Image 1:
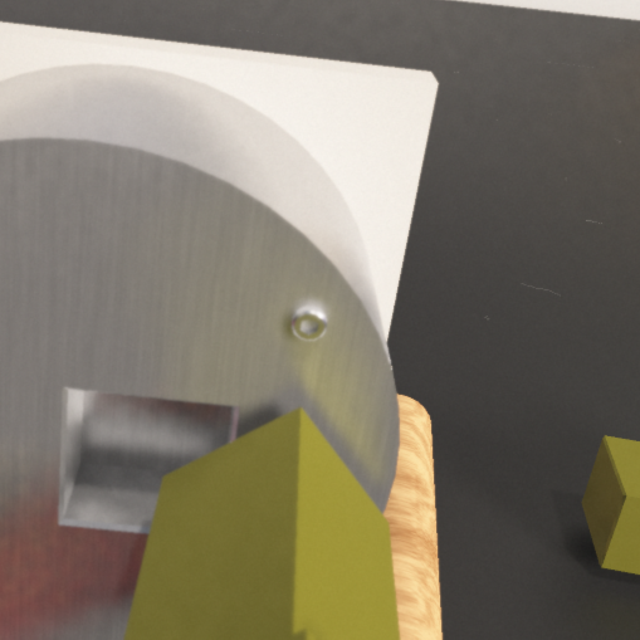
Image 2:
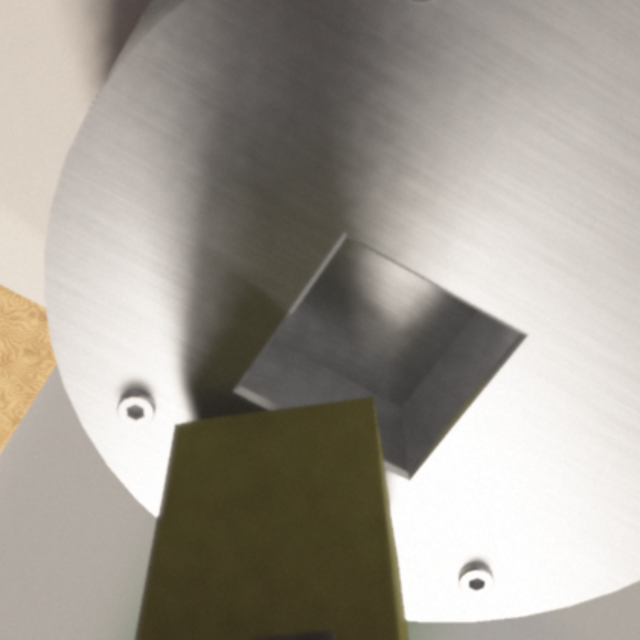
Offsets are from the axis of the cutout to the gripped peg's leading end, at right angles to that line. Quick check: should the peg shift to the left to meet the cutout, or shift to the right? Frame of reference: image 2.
It should shift to the right.
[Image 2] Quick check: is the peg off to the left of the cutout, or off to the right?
It's off to the left.
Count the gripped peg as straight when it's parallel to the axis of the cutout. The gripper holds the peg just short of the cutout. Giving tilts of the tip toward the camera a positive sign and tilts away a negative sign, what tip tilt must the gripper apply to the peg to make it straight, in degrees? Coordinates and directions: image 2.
+2.3°
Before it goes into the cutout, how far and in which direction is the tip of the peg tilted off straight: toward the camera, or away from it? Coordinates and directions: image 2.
2.3° away from the camera
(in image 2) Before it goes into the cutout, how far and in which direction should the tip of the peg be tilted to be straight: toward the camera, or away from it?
2.3° toward the camera
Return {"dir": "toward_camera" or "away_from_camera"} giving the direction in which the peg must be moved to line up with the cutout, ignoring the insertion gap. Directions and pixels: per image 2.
{"dir": "toward_camera"}
